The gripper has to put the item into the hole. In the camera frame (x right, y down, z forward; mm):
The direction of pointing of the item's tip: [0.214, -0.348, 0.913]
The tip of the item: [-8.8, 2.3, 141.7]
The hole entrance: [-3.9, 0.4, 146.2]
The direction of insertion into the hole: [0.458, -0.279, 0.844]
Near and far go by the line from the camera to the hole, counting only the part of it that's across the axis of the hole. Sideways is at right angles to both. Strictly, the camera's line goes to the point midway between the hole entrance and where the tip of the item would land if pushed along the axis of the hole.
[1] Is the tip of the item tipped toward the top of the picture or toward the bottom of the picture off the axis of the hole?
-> Up
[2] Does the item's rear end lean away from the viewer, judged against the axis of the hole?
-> No
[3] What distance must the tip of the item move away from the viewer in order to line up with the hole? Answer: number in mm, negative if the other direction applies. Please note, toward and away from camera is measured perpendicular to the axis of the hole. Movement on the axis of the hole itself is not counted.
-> -1.9
